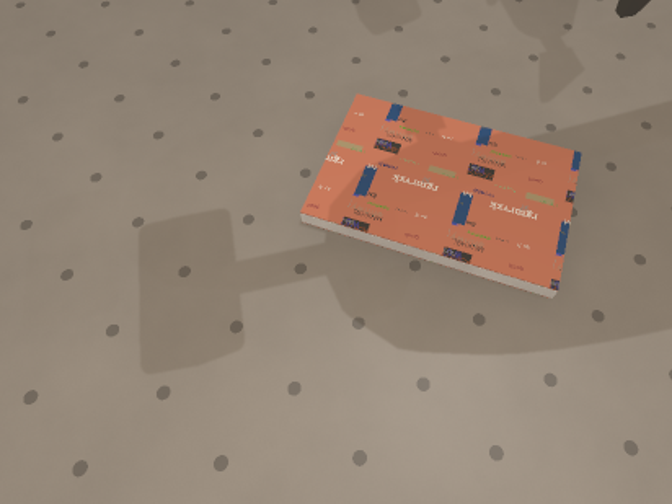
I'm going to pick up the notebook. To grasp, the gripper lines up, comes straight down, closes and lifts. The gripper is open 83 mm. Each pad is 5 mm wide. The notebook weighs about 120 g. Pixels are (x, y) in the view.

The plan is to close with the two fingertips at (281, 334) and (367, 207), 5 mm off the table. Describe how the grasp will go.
A finger hits the notebook on the way in.
